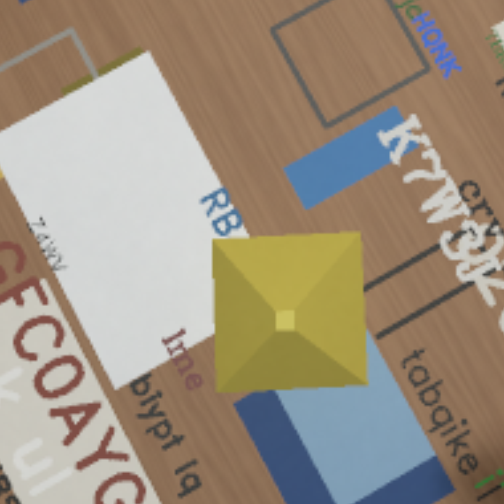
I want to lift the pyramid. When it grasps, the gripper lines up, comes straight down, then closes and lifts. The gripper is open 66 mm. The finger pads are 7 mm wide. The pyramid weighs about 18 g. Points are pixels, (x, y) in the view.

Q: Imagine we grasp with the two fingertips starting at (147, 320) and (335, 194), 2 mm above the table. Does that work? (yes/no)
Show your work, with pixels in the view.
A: Way in: clear.
The fingers overlap it by 10 mm from their tips.
They meet a corner or a slope.
That's too steep for friction to hold.
Answer: no
